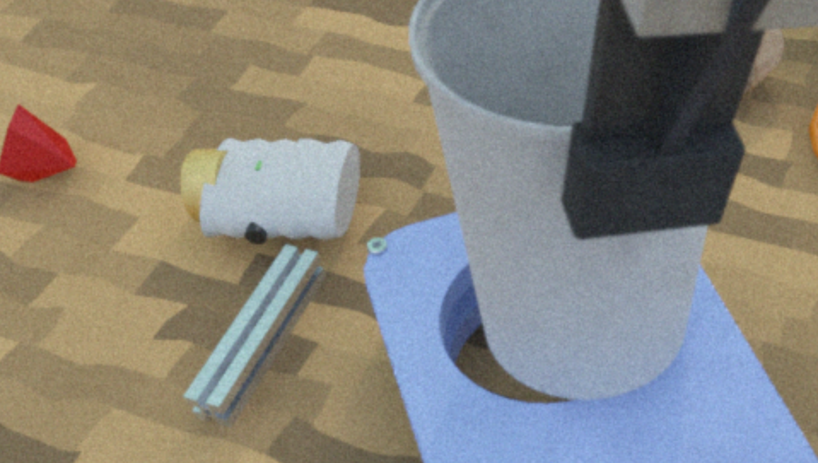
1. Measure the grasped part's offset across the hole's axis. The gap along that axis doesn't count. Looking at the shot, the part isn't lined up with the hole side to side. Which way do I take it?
Left
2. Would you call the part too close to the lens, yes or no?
Yes
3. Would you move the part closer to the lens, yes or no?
No
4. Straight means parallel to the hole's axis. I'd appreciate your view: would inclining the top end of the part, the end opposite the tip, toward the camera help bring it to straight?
Yes
